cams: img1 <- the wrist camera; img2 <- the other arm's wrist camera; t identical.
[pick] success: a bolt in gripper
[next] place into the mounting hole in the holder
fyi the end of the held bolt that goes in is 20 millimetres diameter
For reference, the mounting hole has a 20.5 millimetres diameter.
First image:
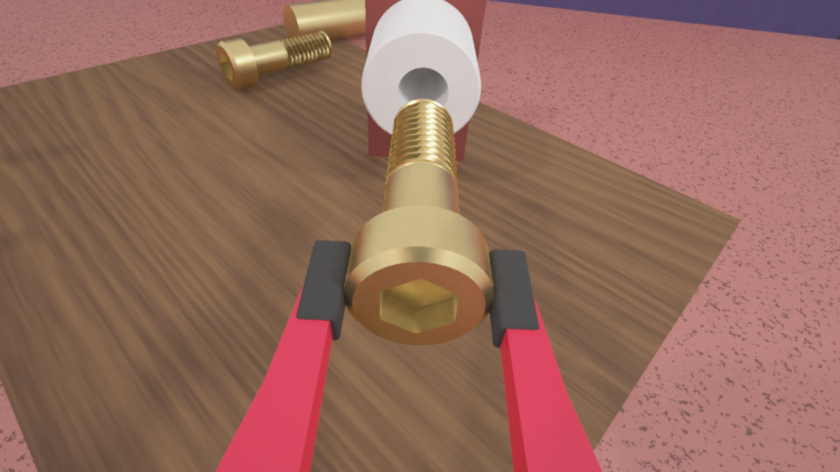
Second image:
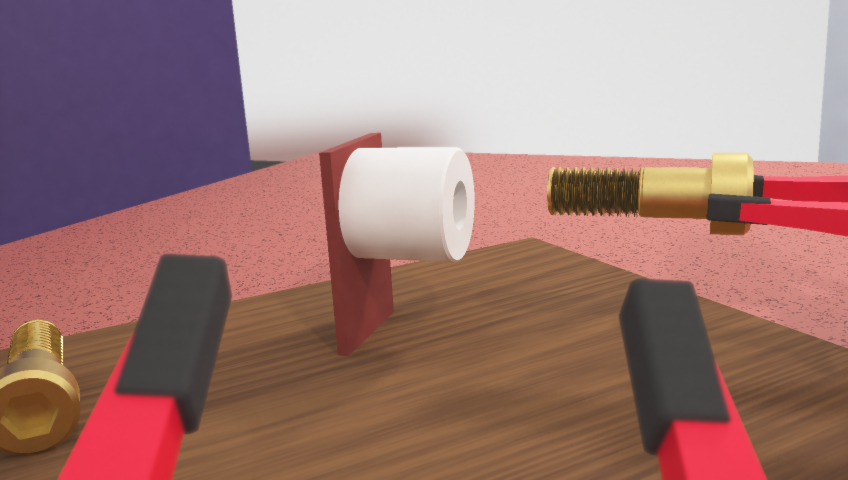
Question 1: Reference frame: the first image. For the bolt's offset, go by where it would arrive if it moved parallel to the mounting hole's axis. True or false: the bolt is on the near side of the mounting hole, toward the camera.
True
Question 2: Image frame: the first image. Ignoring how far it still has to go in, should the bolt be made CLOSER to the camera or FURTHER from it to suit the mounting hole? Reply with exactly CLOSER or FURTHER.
FURTHER
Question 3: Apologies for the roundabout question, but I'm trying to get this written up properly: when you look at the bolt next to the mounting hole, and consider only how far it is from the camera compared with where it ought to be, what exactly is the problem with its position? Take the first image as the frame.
It's too close to the camera
